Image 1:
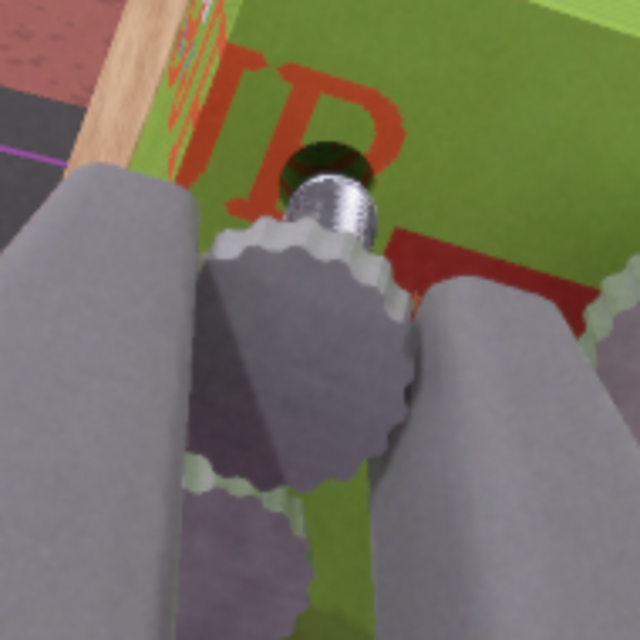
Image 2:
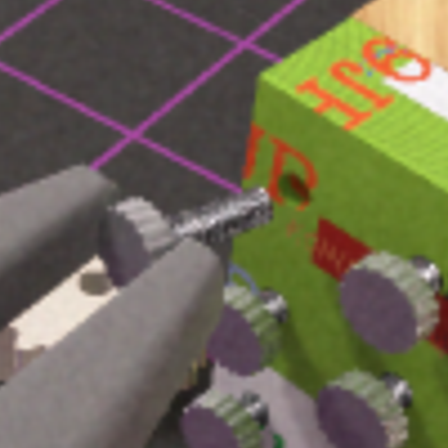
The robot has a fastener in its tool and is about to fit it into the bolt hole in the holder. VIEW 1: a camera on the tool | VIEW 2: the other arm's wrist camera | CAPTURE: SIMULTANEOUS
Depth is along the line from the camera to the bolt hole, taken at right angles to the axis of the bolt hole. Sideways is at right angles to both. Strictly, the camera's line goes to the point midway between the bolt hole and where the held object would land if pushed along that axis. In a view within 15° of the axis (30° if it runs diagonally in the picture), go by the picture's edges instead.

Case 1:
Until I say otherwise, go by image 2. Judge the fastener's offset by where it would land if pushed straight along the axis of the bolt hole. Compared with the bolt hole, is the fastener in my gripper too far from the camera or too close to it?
It's too close to the camera.

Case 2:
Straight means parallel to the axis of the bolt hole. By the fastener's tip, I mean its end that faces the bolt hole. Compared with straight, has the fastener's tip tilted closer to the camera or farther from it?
Closer to the camera.

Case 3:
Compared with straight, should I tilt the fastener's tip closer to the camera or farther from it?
Farther from the camera.

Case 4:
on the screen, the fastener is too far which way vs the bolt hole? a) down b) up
b

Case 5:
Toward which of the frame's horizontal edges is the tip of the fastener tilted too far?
Toward the bottom edge
